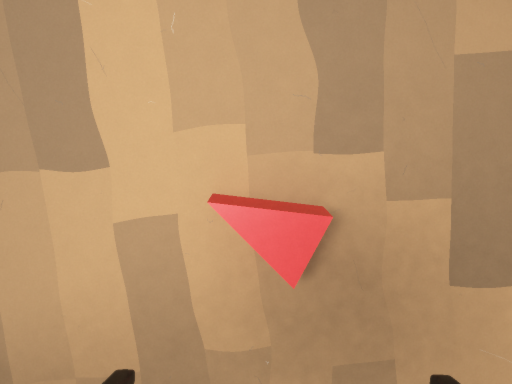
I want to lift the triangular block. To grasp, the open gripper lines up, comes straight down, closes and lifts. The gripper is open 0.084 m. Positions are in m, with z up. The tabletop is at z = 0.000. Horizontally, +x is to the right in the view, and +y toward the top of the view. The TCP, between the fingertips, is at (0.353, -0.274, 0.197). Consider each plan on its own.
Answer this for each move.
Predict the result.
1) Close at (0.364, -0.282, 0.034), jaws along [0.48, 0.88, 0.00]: It's held firmly, and lifts cleanly.
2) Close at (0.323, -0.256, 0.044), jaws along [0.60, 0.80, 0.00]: The fingers miss it, and close on air.
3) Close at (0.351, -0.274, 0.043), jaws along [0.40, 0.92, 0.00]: The fingers miss it, and close on air.
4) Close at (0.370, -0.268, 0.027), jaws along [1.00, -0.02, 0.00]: A finger hits the triangular block on the way in.
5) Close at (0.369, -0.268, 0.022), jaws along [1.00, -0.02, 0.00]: A finger hits the triangular block on the way in.
